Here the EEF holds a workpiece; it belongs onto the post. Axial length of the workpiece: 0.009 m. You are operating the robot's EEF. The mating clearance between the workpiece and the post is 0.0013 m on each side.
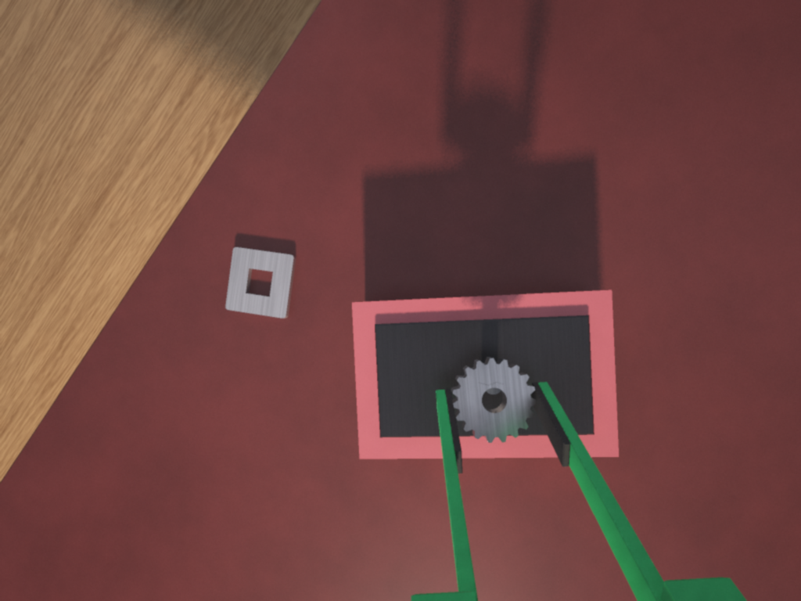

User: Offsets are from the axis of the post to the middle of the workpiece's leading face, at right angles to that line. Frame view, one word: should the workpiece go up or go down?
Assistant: up
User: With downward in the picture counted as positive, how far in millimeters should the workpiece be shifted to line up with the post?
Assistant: -4.6 mm
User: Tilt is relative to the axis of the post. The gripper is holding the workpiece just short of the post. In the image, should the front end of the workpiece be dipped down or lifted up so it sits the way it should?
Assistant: up
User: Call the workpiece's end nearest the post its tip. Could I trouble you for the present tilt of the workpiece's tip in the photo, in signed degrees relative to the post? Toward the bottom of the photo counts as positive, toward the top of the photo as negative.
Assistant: +5°
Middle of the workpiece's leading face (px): [490, 397]
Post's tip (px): [493, 385]
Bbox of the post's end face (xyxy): [484, 376, 502, 394]
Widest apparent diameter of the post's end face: 18 px
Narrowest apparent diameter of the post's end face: 18 px
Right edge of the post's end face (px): [502, 385]
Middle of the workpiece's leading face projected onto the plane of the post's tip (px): [490, 396]
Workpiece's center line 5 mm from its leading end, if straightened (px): [491, 399]
